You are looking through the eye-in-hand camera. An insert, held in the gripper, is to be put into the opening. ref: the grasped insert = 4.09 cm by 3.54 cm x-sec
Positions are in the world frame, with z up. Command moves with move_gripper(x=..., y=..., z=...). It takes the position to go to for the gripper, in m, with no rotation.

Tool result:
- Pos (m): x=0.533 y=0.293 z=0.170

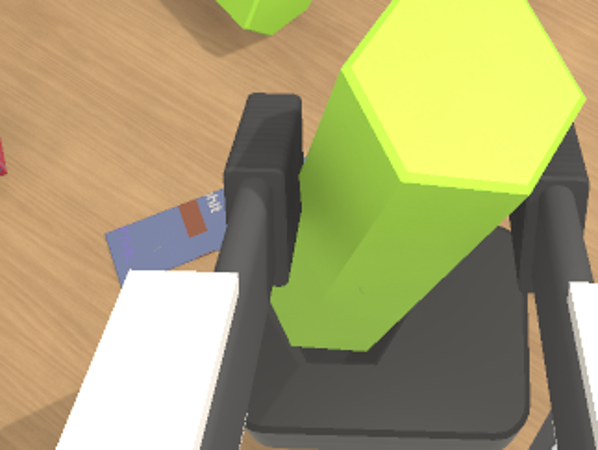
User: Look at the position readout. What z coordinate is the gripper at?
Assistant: 0.170
